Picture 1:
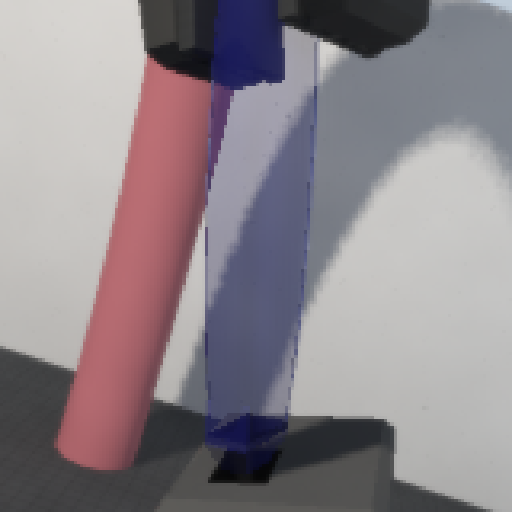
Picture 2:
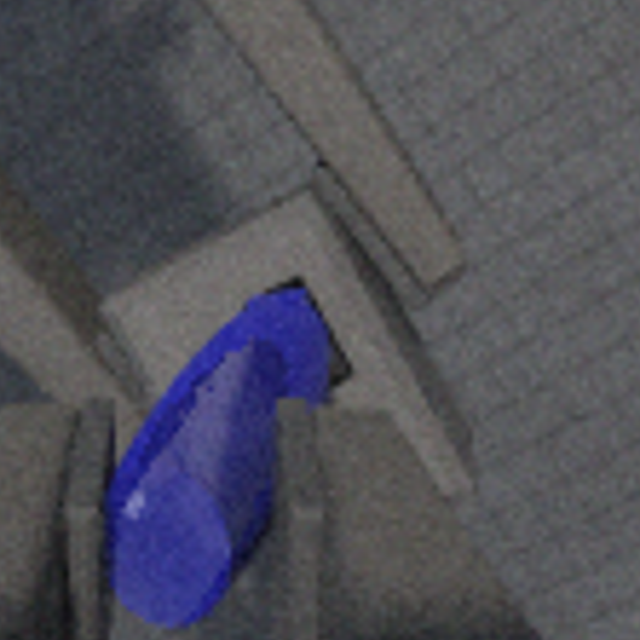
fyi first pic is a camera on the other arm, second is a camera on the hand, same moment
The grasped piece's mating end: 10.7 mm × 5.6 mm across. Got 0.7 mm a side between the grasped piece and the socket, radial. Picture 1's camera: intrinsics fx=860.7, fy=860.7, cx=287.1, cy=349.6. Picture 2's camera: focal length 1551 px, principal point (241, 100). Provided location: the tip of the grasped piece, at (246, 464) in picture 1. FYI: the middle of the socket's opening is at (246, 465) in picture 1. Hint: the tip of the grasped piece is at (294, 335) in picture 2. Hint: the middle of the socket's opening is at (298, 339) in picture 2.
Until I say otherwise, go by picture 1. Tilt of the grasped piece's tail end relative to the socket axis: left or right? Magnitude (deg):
4 degrees right
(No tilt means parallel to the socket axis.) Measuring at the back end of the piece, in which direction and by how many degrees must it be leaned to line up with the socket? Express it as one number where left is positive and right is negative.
+4°
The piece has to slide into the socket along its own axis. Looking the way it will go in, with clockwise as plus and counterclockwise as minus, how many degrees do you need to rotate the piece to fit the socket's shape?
-18°
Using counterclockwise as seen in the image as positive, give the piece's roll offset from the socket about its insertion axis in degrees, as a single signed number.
-18
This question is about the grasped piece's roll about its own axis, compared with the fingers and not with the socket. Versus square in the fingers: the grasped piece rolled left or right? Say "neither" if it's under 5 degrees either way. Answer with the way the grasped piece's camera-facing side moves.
right
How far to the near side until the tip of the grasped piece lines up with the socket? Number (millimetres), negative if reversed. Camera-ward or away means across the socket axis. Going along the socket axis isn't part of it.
-0.7
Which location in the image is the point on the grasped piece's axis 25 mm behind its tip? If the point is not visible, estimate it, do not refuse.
(256, 259)
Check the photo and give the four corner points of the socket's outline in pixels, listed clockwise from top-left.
(228, 447), (282, 450), (266, 485), (206, 482)
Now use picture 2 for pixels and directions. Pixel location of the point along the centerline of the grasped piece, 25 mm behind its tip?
(255, 397)
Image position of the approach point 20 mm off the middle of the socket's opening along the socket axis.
(280, 380)
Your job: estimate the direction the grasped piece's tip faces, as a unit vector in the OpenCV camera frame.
[0.17, -0.07, 0.98]
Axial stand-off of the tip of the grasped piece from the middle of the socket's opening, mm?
0.3 mm
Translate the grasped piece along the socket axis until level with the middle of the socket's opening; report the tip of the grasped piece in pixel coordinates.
(294, 334)
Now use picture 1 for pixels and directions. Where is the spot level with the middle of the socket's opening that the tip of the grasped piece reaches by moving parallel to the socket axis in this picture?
(246, 467)
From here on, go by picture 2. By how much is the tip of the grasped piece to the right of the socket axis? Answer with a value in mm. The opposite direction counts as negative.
-0.4
